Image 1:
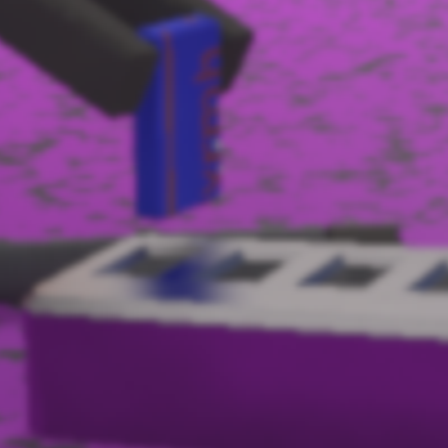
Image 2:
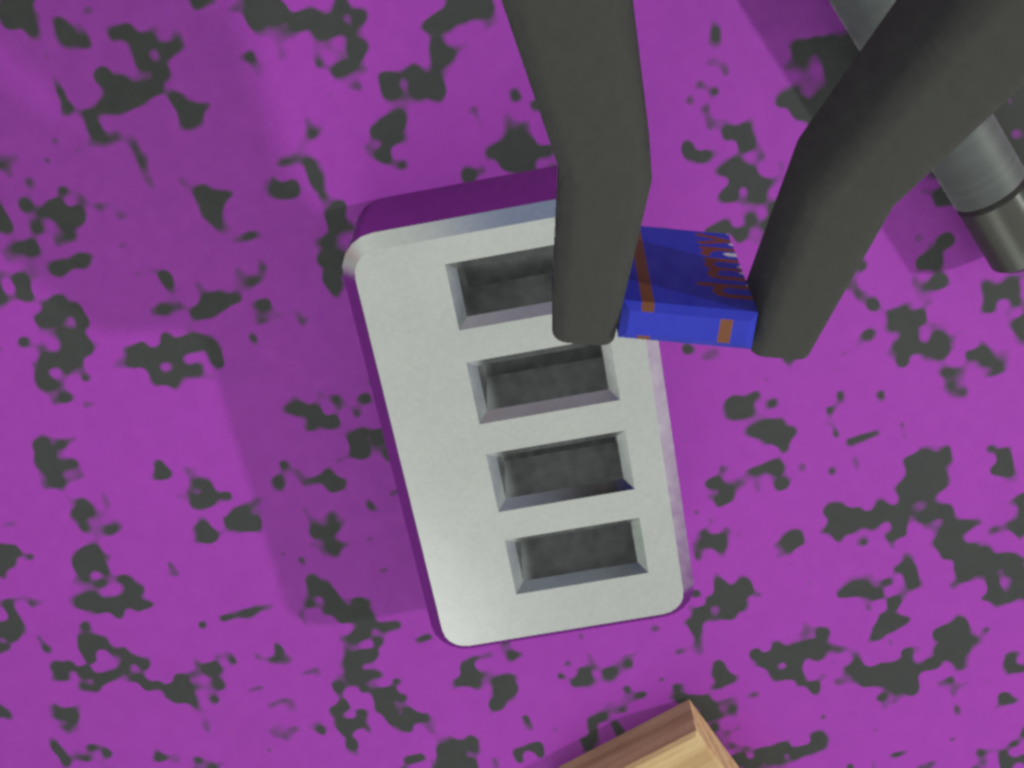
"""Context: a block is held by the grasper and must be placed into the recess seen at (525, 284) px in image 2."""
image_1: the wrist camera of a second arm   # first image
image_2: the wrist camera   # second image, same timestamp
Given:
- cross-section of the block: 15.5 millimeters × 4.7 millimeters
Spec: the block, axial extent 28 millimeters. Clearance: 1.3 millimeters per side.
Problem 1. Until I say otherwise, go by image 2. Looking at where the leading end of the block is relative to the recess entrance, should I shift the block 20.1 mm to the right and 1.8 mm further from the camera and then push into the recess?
Not yet. That move goes the wrong way. Tilt the block's back end 3° to the right, pivoting on its tip. Turn it 15° anticlockwise, as seen from its back end. Shift the block 20.1 mm to the left and 1.8 mm further from the camera. Then guide it straight in.

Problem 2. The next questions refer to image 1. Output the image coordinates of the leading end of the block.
x=178, y=210

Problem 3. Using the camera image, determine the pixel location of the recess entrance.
x=149, y=259

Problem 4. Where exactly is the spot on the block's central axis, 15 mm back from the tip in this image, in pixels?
x=176, y=113

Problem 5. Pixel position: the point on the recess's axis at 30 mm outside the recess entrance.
x=142, y=50

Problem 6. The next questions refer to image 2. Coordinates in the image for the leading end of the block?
x=667, y=242

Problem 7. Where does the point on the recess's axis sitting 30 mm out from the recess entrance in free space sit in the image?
x=532, y=369

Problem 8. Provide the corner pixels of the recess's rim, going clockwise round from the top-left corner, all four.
x=456, y=271, x=585, y=248, x=593, y=297, x=466, y=320

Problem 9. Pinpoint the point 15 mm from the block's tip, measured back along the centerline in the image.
x=677, y=284

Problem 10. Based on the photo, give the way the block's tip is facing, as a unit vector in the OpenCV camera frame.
[0.03, -0.44, 0.90]

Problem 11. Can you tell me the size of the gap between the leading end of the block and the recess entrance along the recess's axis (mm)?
3.1

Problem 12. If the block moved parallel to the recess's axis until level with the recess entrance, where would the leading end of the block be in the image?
x=664, y=236

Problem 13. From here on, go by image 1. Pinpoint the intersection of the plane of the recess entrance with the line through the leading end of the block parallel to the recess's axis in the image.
x=179, y=230

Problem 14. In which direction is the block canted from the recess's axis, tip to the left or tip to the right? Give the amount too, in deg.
1° left
